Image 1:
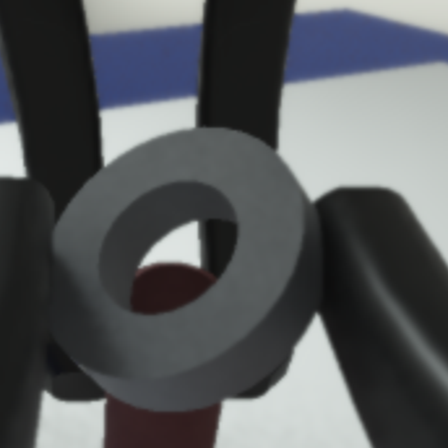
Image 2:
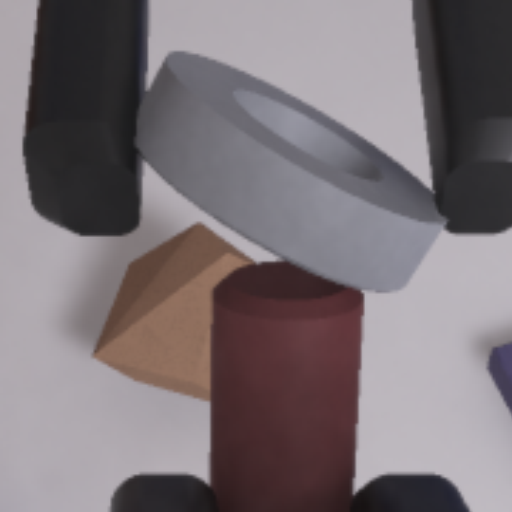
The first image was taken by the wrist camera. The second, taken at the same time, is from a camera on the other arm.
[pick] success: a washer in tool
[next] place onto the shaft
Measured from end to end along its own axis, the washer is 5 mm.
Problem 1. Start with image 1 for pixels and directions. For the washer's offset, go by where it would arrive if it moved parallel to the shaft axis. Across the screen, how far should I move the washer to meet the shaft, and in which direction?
1 mm to the left

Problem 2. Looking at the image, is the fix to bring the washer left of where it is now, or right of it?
The fix is to bring it left.

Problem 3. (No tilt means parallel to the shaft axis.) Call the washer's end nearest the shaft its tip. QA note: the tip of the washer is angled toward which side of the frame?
Right

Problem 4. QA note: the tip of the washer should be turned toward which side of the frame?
Left
